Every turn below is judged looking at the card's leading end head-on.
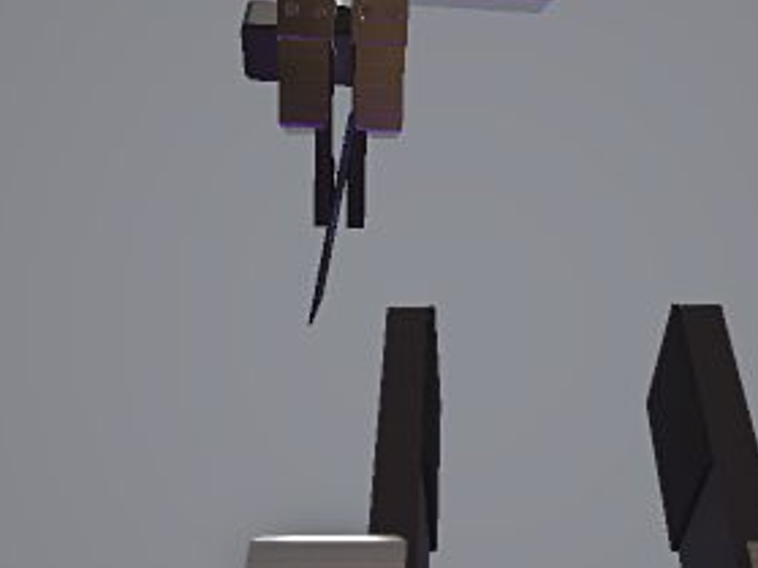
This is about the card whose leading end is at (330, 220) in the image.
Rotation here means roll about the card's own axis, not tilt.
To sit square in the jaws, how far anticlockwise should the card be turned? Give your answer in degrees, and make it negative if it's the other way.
10
